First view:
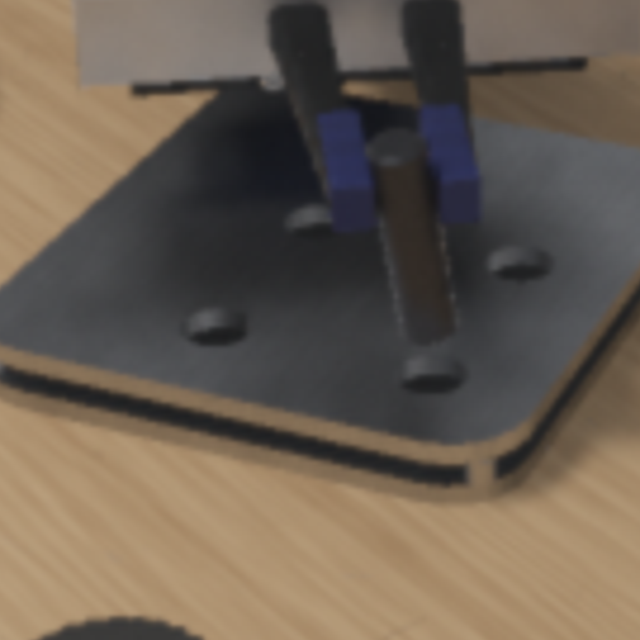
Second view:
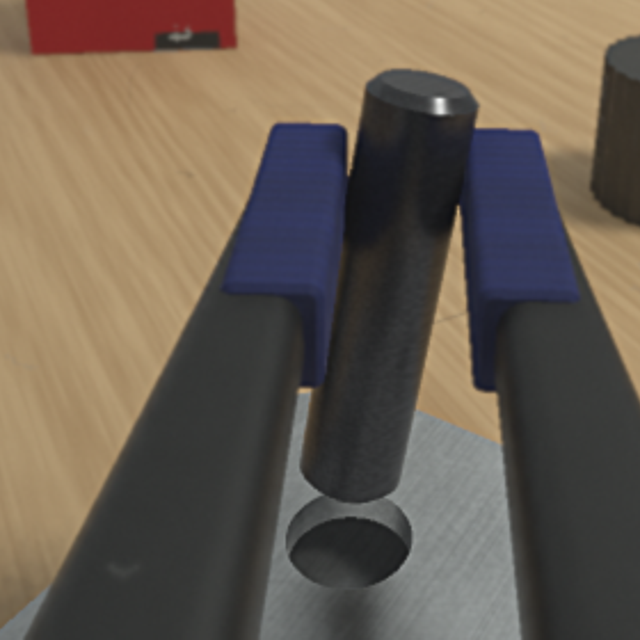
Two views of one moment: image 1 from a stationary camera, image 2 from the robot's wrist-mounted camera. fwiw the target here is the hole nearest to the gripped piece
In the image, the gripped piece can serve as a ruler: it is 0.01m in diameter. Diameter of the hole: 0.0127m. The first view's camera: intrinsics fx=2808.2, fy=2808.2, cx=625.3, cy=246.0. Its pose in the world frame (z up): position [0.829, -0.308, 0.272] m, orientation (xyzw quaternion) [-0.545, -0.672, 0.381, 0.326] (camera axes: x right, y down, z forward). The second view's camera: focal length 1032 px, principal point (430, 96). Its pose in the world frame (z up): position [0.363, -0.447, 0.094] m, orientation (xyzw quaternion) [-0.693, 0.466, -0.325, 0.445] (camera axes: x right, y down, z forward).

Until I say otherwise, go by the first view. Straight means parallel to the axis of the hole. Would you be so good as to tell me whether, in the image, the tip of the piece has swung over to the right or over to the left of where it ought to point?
It has swung 8° over to the right.

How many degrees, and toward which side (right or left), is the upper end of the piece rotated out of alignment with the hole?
8° to the left

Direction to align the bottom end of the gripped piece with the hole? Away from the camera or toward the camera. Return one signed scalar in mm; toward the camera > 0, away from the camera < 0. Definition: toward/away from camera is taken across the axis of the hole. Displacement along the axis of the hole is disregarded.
0.5

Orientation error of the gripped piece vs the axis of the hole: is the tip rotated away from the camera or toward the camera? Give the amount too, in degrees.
away, 7°

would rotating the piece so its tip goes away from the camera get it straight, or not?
no
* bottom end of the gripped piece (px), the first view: (431, 331)
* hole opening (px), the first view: (431, 374)
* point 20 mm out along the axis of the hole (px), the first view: (430, 274)
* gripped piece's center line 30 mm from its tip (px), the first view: (404, 191)
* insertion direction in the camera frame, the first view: [-0.02, 0.87, 0.50]
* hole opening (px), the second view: (349, 536)
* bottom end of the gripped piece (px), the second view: (348, 476)
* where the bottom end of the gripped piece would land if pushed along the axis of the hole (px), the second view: (348, 541)
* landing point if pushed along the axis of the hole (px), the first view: (431, 372)

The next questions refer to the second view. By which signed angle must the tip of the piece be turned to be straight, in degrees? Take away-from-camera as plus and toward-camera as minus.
+6°

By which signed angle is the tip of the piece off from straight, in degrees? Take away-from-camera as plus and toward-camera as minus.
-6°
